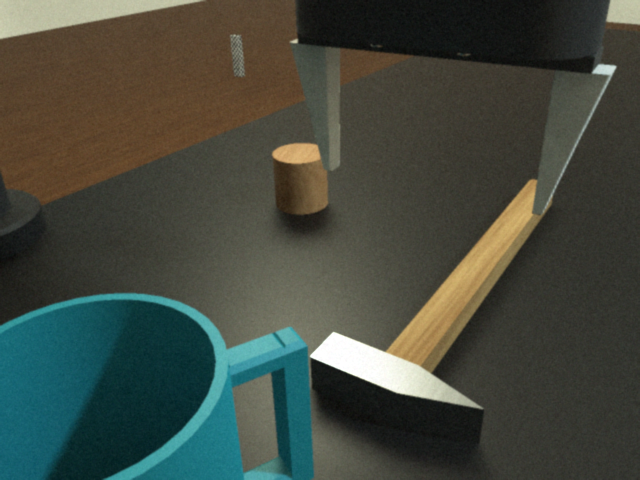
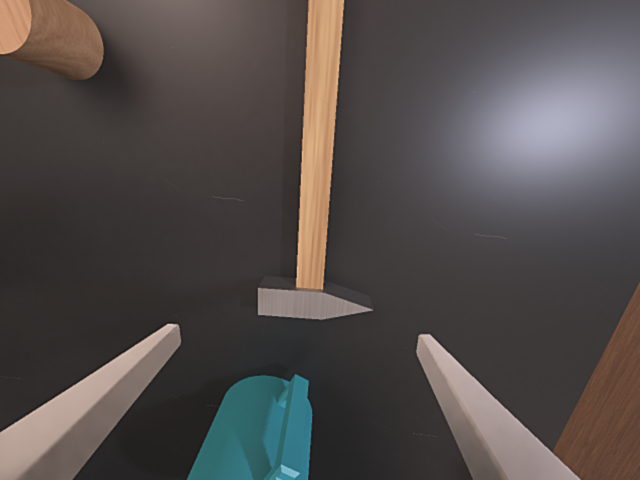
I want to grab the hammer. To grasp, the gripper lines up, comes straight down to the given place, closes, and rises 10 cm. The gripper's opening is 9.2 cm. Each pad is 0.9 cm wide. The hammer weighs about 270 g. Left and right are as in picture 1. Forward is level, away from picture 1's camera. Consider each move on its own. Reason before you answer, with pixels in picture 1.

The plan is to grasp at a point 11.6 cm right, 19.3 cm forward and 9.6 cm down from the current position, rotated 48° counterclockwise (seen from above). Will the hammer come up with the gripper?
Open fingertips: (477, 200) and (578, 183)
Their height above the table: 0.6 cm
Way in: clear.
The fingers overlap it by 1.0 cm from their tips.
They meet a corner or a slope.
That's too steep for friction to hold.
Answer: No

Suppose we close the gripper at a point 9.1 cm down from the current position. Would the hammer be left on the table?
Open fingertips: (337, 323) and (506, 380)
Their height above the table: 1.1 cm
Way in: clear.
The fingers overlap it by 0.5 cm from their tips.
Width at the pads: 1.8 cm
Once gripped, the pads press on it head-on.
Weight: about 270 g
Center of mass: (403, 359), 0.9 cm horizontally from the middle of where it's gripped
The pads can hold that.
Answer: No.

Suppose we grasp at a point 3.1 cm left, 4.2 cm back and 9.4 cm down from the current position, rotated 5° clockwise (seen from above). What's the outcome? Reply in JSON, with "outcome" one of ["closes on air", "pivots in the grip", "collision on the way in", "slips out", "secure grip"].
Open fingertips: (281, 377) and (454, 464)
Their height above the table: 0.8 cm
Way in: clear.
Between the pads: nothing. They close 0.4 cm to the side of it.
Answer: {"outcome": "closes on air"}

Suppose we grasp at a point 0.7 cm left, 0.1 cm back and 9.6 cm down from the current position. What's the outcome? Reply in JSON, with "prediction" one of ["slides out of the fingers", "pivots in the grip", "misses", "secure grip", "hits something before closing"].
Open fingertips: (325, 332) and (491, 390)
Their height above the table: 0.6 cm
Way in: clear.
The fingers overlap it by 1.0 cm from their tips.
Width at the pads: 1.8 cm
Once gripped, the pads press on it head-on.
Weight: about 270 g
Center of mass: (403, 359), 0.6 cm horizontally from the middle of where it's gripped
The pads can hold that.
Answer: {"prediction": "secure grip"}

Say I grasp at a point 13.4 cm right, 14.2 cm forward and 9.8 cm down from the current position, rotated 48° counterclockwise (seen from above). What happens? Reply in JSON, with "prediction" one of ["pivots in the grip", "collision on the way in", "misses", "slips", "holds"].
Open fingertips: (520, 235) and (629, 214)
Their height above the table: 0.4 cm
Way in: a finger hits the hammer at (519, 217).
Answer: {"prediction": "collision on the way in"}

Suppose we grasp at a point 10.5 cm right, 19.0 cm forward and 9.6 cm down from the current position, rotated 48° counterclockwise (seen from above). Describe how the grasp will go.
Open fingertips: (464, 202) and (566, 184)
Their height above the table: 0.6 cm
Way in: clear.
The fingers overlap it by 1.0 cm from their tips.
They meet a corner or a slope.
That's too steep for friction to hold.
Answer: It slips out as the fingers close.
